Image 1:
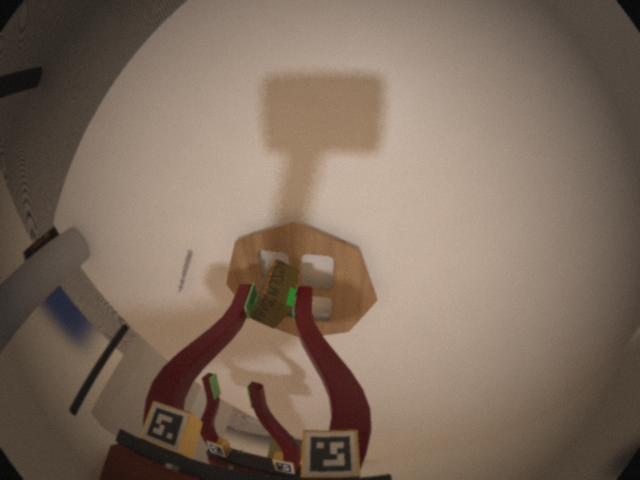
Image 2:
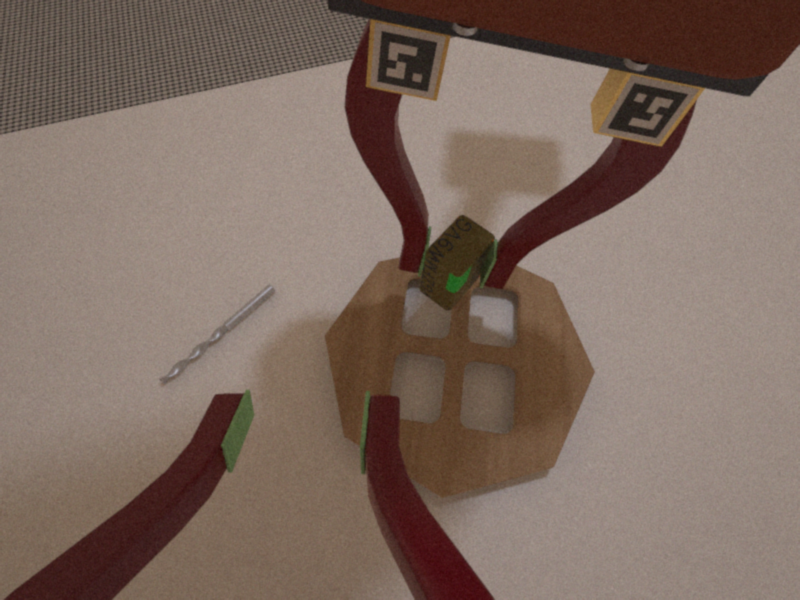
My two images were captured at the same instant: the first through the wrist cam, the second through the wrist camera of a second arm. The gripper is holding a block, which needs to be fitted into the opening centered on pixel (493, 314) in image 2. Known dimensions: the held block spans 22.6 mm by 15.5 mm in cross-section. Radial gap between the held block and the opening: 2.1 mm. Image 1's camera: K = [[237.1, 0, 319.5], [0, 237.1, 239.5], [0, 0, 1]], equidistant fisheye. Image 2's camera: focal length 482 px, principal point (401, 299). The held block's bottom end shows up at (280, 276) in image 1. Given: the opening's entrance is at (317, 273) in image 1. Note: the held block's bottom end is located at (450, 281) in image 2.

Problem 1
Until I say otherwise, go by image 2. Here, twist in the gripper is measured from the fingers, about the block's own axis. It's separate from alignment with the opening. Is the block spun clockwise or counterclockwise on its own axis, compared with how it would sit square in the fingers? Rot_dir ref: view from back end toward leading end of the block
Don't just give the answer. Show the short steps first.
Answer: Across its leading end, its midline runs from (435, 271) to (464, 292)
Square in the fingers, that would run from (431, 279) to (468, 284)
So it's rolled about 31° clockwise
Final answer: Clockwise
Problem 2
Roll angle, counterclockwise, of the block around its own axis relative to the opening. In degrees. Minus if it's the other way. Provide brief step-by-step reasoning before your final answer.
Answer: Across its leading end, its midline runs from (435, 271) to (464, 292)
Matched to the opening, that would run from (431, 279) to (468, 284)
So it's rolled about 31° clockwise
Final answer: -31
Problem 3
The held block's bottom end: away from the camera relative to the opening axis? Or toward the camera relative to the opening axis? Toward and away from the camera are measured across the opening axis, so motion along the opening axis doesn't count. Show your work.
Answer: Image 2: leading end at (450, 281), opening at (493, 314)
Image 1: leading end at (280, 276), opening at (317, 273)
Let g be the gap along the axis, d the offset away from image 2's camera, and s the offset to the right in image 2
s ≈ -20.2 mm
In image 2 it looks 6.2 mm out along the axis: 0.47 g + 0.88 d + 0.09 s = 6.2
In image 1 it looks 6.1 mm out along the axis: 0.66 g - 0.75 d - 0.01 s = 6.1
Solving: g = 12.0 mm, d = 2.7 mm
Final answer: Away
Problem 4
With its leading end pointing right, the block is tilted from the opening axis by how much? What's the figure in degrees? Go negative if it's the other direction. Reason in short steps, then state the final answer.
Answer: Leading end at (450, 281)
20 mm back along its center line: (457, 255)
If it were straight, that would be at (454, 253)
The difference has a component of 3.2 px right
At about 2.79 px/mm, that's 3.2 / 2.79 = 1.1 mm
Its back end leans asin(1.1 / 20) = 3° that way, so its leading end points left
Final answer: -3
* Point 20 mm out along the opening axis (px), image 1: (312, 297)
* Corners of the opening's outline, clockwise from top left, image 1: (300, 254), (334, 257), (332, 291), (302, 288)
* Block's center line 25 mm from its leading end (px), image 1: (270, 310)
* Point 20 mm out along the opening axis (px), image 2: (502, 290)
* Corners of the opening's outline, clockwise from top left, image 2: (472, 283), (519, 289), (517, 347), (467, 341)
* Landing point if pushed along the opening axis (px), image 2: (447, 296)
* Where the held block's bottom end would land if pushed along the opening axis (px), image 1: (285, 263)
